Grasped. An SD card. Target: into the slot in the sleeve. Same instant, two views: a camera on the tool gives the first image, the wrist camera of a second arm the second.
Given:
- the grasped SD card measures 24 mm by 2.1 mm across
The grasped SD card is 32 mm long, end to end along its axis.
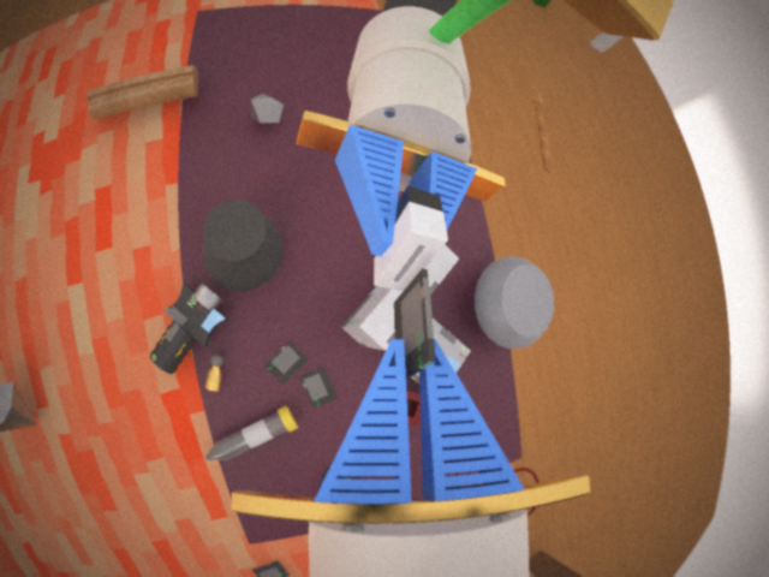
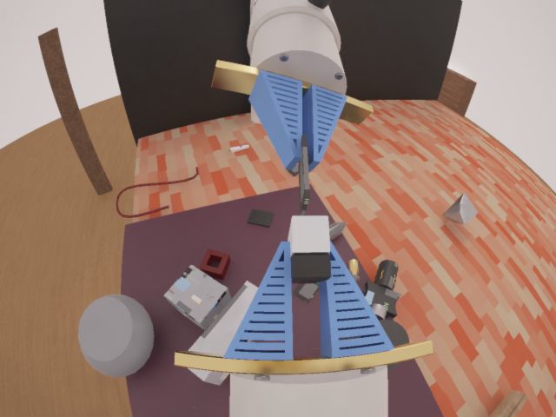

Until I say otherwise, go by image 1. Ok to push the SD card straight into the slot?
Yes. It's lined up and straight, so push it straight in.
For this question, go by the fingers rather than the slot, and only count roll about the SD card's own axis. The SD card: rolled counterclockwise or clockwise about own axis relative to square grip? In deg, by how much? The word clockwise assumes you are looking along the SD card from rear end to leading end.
clockwise, 20 degrees
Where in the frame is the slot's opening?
[408, 265]
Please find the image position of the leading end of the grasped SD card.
[409, 286]
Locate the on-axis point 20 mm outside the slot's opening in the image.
[410, 312]
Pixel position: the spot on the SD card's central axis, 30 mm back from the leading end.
[413, 367]
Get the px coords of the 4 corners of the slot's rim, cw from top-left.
[419, 245], [426, 246], [398, 282], [392, 281]
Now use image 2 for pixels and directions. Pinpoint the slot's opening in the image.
[305, 227]
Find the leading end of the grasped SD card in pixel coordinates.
[304, 207]
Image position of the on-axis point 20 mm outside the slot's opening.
[303, 186]
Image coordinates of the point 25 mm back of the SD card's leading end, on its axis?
[302, 160]
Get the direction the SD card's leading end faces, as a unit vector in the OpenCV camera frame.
[0.00, 0.94, -0.33]
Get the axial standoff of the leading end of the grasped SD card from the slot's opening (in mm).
9 mm
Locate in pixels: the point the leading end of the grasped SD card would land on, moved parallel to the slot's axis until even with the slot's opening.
[305, 227]
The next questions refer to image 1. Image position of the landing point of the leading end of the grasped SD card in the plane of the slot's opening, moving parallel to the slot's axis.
[408, 265]
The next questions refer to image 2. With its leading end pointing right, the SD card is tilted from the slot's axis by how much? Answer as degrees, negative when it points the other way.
0
